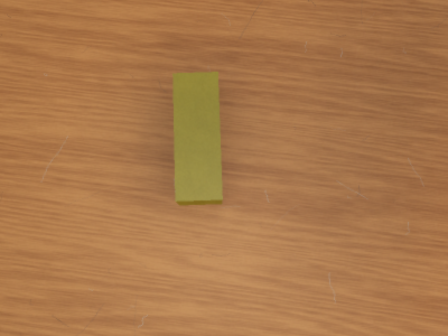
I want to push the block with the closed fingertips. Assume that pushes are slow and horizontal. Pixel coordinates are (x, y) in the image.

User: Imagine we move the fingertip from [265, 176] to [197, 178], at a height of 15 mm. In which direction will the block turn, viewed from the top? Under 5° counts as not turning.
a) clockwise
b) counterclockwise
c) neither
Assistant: a
